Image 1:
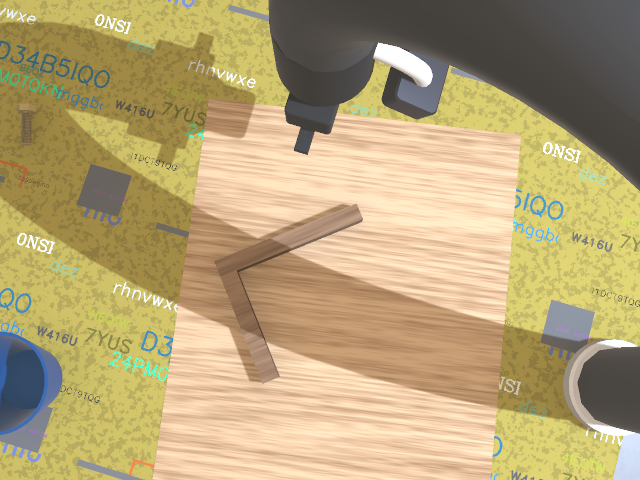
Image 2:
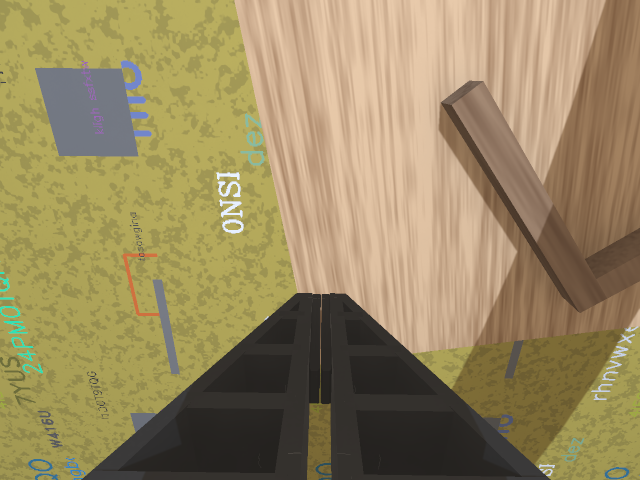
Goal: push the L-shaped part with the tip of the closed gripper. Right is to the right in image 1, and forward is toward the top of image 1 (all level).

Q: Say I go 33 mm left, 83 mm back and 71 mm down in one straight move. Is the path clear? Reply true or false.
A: true
